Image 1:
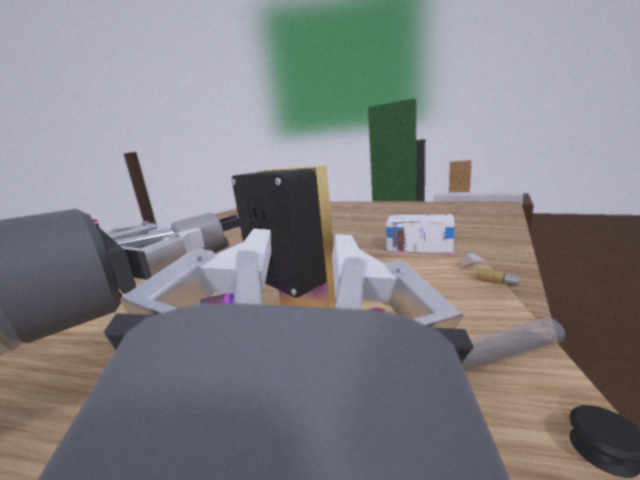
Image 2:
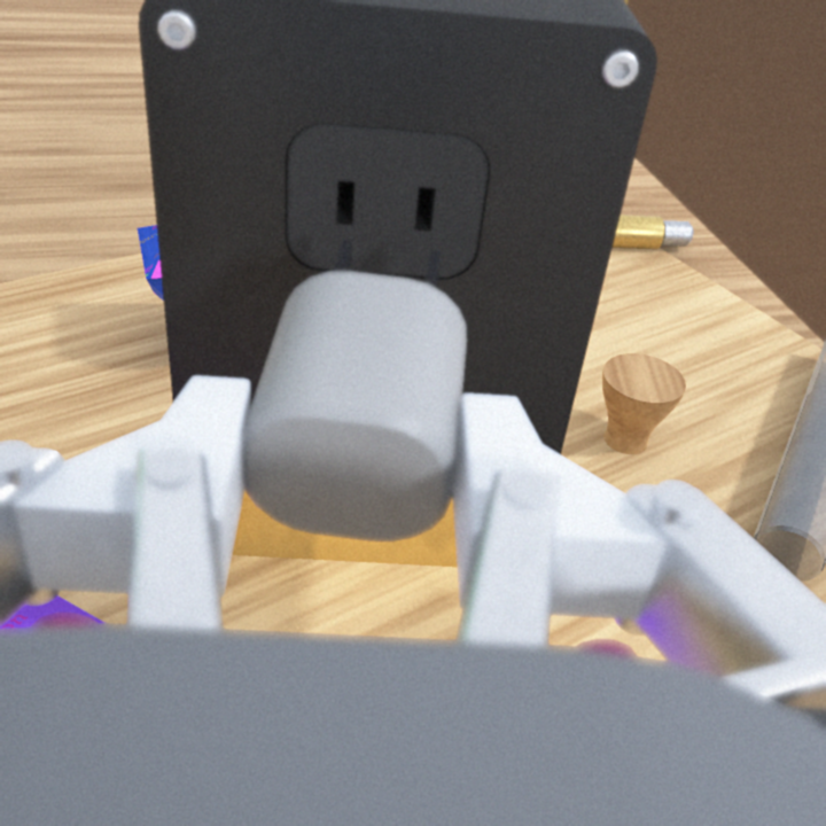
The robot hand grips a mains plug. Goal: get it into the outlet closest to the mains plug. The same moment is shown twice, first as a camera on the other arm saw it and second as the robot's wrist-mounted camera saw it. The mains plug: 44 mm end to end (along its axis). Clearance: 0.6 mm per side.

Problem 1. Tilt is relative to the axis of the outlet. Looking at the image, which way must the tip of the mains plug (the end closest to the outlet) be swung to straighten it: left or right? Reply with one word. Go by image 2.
left
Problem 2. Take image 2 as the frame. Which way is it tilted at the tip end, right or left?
right
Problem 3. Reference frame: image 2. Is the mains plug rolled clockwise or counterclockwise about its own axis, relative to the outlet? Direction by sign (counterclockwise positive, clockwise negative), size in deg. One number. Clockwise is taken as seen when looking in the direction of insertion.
0
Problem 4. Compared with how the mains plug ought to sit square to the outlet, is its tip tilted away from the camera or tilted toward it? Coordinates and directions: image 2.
Toward it
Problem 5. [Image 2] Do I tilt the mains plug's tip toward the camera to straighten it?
No.
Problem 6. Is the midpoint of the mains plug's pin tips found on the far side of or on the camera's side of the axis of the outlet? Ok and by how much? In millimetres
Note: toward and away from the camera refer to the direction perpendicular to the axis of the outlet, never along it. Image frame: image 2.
Far side, 0.5 mm
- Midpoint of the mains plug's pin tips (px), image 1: (240, 219)
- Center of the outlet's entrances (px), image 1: (259, 213)
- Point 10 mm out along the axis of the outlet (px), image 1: (248, 216)
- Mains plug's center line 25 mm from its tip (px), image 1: (206, 229)
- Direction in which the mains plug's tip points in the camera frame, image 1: [0.77, -0.32, 0.55]
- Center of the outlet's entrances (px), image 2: (385, 206)
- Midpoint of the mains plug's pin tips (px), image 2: (390, 262)
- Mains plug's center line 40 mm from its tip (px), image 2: (350, 455)
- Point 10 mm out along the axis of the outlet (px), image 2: (384, 236)
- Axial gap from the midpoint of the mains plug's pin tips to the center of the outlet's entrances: 16.9 mm
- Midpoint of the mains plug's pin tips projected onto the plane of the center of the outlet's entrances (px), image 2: (391, 209)
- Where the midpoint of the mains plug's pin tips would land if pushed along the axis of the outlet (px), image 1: (260, 214)
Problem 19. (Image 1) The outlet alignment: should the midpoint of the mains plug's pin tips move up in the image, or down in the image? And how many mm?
Up, 0.7 mm
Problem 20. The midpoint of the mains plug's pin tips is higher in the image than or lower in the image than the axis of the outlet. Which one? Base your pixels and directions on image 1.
Lower
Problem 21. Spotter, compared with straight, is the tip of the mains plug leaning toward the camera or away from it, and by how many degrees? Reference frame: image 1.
Toward the camera, 6°
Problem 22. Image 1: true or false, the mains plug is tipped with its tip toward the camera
true
